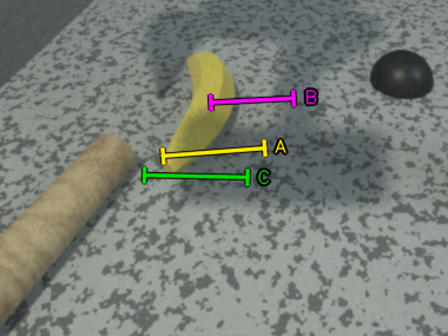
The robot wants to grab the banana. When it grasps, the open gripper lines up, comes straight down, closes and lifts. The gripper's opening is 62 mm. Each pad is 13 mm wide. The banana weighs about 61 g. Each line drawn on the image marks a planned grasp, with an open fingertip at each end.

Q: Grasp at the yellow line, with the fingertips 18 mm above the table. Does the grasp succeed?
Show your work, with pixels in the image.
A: Open fingertips: [163, 155] and [264, 148]
Way in: clear.
Between the pads: nothing. They close 4 mm to the side of it.
Answer: No
